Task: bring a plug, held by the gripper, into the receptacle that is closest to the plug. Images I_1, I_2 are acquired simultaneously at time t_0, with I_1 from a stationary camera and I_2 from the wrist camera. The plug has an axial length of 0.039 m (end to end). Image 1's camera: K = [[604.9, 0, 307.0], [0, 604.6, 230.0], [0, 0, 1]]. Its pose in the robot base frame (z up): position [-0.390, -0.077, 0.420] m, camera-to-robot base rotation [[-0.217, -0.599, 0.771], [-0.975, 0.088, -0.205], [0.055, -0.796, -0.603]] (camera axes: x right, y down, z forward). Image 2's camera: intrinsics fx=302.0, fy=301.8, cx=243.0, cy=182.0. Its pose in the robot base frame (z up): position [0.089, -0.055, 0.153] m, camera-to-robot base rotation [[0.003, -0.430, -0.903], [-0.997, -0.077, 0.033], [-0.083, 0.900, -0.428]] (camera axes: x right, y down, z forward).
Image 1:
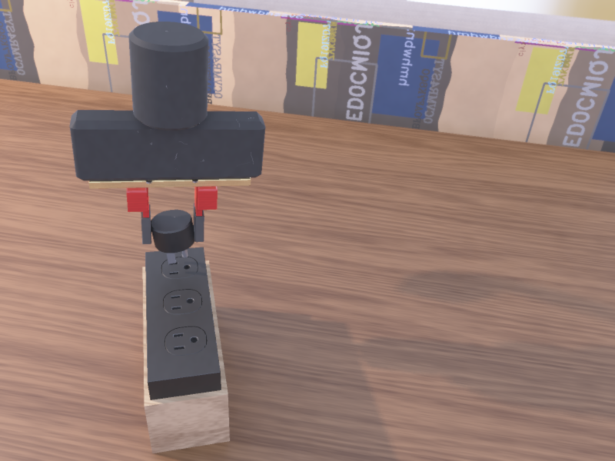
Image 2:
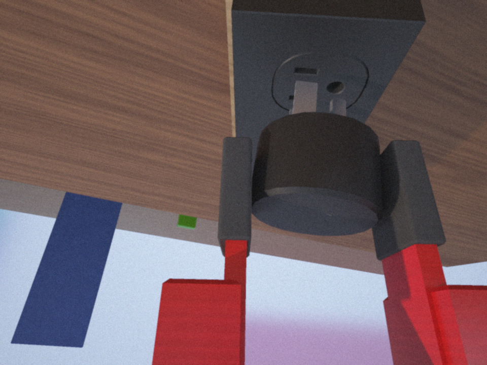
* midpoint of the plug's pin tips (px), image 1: (178, 257)
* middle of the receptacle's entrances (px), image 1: (179, 267)
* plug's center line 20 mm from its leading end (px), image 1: (174, 239)
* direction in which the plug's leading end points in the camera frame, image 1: [0.02, 0.79, 0.62]
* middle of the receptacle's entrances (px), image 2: (317, 87)
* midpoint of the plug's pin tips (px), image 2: (319, 99)
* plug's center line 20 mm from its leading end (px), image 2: (315, 153)
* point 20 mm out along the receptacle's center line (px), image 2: (319, 136)
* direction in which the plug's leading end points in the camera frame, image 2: [0.16, -0.89, 0.43]
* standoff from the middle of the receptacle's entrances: 8.3 mm
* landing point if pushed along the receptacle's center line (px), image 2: (318, 79)
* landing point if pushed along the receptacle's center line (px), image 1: (178, 264)
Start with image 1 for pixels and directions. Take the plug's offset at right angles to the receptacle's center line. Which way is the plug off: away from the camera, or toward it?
away
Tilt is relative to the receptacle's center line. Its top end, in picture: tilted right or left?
left
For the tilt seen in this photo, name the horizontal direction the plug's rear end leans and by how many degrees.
Left, 4°
